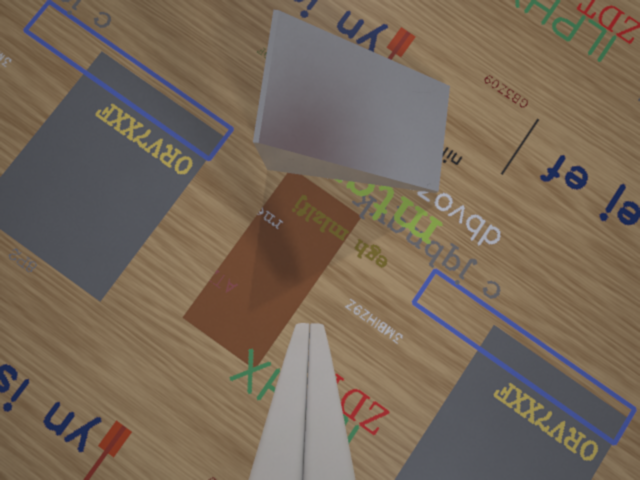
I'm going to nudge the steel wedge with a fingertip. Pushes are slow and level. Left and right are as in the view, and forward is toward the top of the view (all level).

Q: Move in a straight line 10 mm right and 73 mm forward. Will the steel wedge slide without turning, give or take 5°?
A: Yes

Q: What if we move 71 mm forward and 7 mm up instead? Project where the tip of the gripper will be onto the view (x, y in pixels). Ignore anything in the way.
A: (309, 152)

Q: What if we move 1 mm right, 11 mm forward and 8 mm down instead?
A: (311, 299)
